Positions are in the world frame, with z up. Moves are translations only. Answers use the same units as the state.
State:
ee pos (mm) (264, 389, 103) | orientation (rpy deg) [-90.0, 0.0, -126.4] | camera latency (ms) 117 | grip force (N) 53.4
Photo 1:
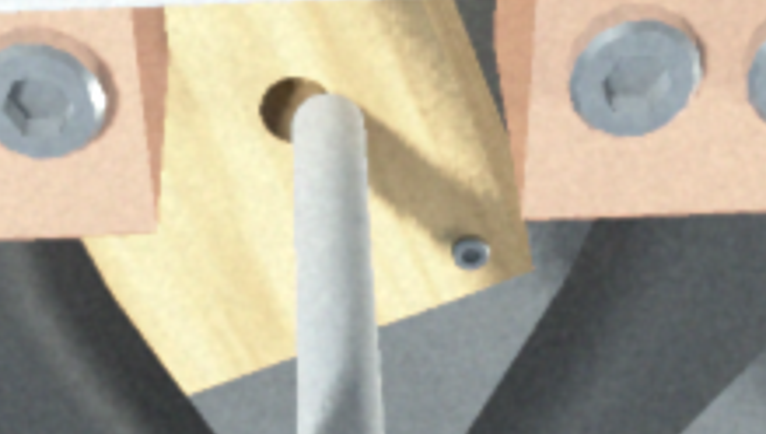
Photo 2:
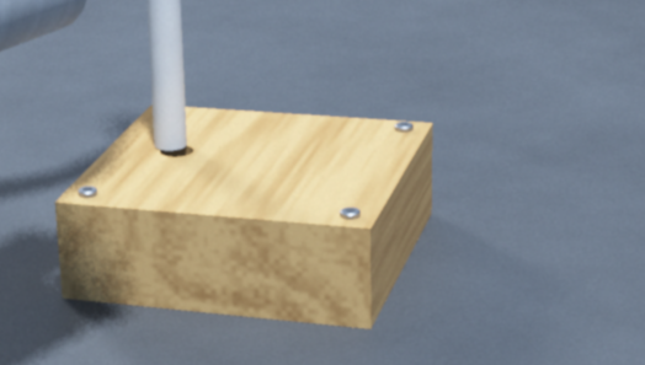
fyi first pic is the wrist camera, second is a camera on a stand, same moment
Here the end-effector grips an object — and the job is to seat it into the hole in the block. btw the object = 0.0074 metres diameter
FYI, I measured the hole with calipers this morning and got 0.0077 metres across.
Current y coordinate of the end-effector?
389 mm

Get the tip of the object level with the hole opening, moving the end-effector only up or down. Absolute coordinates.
(264, 389, 103)
